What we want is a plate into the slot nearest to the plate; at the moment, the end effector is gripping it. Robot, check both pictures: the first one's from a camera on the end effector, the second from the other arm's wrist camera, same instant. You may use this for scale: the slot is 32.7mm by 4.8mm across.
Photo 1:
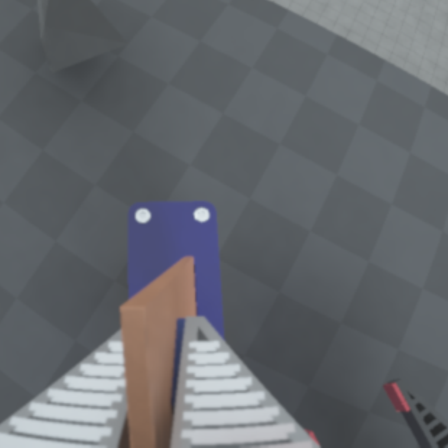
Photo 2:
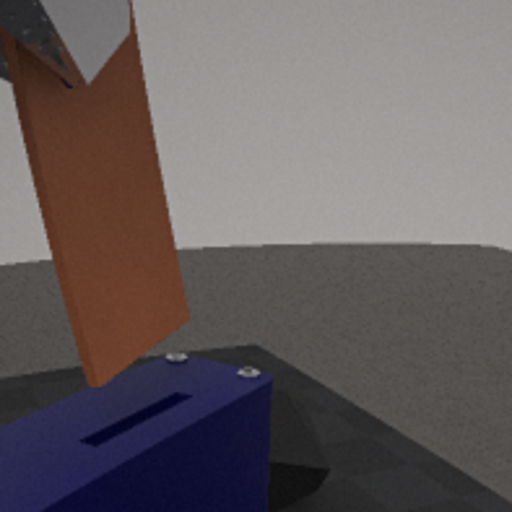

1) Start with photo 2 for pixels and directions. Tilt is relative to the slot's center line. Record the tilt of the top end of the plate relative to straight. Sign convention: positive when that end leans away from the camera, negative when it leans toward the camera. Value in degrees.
-6°
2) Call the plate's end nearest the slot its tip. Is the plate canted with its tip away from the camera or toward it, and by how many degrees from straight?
Tip away from the camera, 6°
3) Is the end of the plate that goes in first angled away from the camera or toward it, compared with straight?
away
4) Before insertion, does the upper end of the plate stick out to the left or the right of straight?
left
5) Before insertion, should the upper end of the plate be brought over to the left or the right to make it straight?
right
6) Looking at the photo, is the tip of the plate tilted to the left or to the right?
To the right.
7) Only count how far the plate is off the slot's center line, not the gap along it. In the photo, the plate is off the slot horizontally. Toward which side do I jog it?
The left side
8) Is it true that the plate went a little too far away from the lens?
Yes
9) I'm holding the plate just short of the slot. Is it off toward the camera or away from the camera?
It's off away from the camera.
